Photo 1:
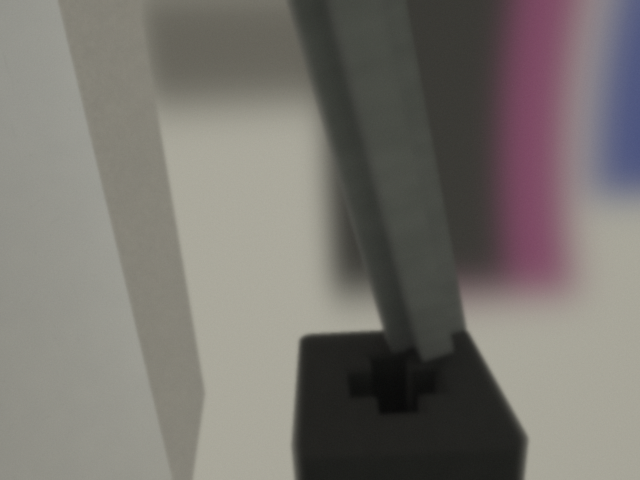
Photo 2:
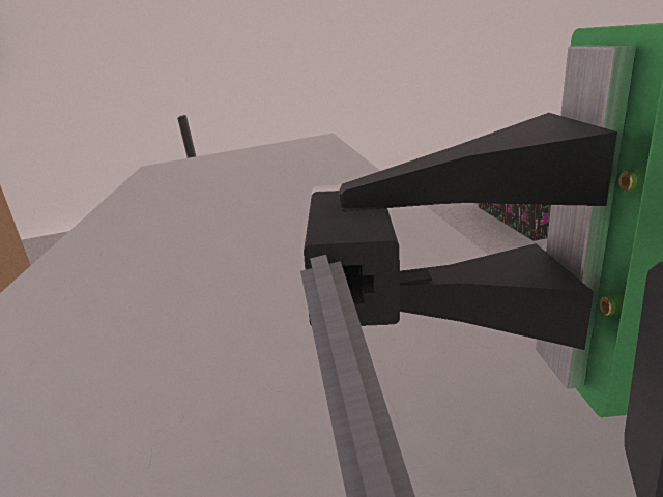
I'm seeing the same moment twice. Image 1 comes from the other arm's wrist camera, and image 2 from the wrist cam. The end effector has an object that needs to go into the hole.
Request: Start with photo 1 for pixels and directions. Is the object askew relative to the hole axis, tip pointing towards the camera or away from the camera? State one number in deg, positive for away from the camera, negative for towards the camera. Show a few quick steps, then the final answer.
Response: If it were straight, the object would be seen about 59° from end-on
It's seen about 48° from end-on
Its rear end leans 59 - 48 = 11° towards the camera, so its tip points away from the camera
Final answer: +11
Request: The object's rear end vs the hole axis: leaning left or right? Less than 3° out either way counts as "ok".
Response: Left
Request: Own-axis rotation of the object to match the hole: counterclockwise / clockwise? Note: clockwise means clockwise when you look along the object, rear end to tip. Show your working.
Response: Across its tip, its midline runs from [392, 345] to [457, 323]
Matched to the hole, that would run from [391, 342] to [459, 326]
So it's rolled about 8° counterclockwise
Final answer: Clockwise
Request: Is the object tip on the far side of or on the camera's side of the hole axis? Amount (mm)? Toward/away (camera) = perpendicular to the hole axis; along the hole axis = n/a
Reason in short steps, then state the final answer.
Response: Photo 1: tip at [425, 334], hole at [394, 380]
Photo 2: tip at [321, 271], hole at [353, 286]
Let g be the gap along the axis, d the offset away from photo 1's camera, and s the offset to the right in photo 1
s ≈ 3.5 mm
In photo 1 it looks 5.5 mm out along the axis: 0.81 g + 0.58 d - 0.02 s = 5.5
In photo 2 it looks -6.8 mm across the axis (right is positive): -0.98 d + 0.2 s = -6.8
Solving: g = 1.4 mm, d = 7.7 mm
Final answer: 7.7 mm to the far side
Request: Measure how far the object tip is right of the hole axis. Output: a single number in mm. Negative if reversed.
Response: +3.5
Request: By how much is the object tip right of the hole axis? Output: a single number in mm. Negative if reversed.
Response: +3.5
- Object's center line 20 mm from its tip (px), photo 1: [389, 188]
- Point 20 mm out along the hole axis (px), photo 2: [356, 332]
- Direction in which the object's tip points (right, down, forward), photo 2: [-0.16, -0.56, 0.81]
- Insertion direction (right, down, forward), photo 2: [0.01, -0.37, 0.93]
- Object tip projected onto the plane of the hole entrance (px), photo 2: [321, 268]
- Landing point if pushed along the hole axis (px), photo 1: [425, 344]
